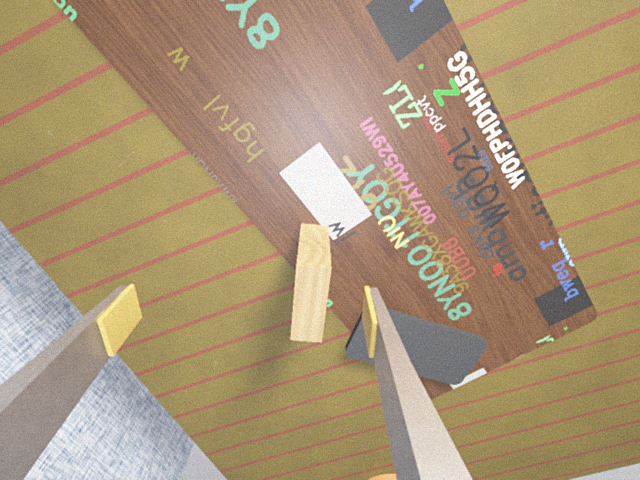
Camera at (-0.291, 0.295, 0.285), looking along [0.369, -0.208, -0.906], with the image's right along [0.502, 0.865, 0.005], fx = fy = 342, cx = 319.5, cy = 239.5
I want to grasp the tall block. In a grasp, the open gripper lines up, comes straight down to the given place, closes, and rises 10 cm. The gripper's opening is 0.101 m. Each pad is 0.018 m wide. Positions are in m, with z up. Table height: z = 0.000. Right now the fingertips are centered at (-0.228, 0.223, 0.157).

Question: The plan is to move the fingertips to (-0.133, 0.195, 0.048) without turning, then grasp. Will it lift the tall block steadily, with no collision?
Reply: Yes

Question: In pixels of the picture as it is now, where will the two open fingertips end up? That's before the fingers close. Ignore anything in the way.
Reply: (251, 319) and (368, 320)
